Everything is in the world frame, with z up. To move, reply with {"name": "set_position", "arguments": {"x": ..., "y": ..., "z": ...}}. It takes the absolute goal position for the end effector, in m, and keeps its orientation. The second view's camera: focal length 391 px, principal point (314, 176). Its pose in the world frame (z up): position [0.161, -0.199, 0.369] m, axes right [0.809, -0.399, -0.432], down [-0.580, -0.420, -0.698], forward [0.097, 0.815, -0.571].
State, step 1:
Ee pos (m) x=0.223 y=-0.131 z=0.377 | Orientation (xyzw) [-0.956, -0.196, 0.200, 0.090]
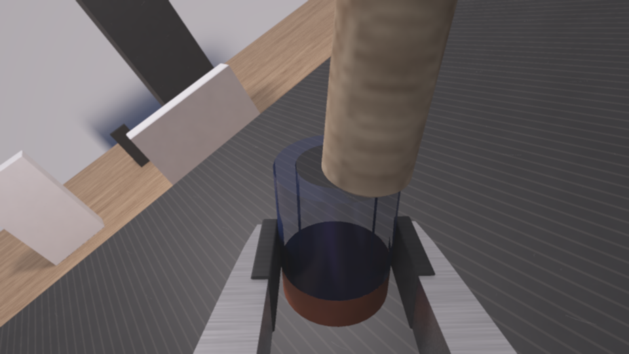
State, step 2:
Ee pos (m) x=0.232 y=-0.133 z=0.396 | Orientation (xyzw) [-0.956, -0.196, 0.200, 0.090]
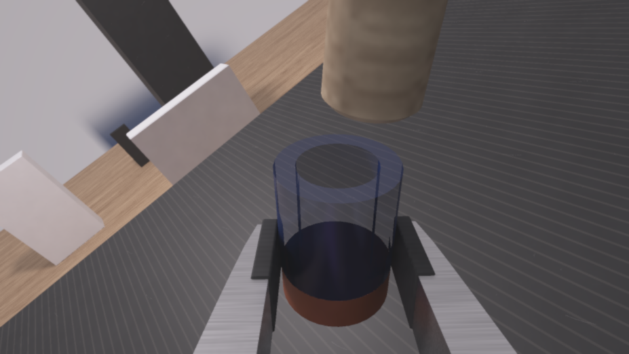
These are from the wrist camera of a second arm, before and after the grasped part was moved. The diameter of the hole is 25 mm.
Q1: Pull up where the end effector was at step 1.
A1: x=0.223 y=-0.131 z=0.377

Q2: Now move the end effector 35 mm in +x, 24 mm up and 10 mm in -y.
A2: {"name": "set_position", "arguments": {"x": 0.267, "y": -0.143, "z": 0.420}}

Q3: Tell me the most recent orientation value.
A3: [-0.956, -0.196, 0.200, 0.090]
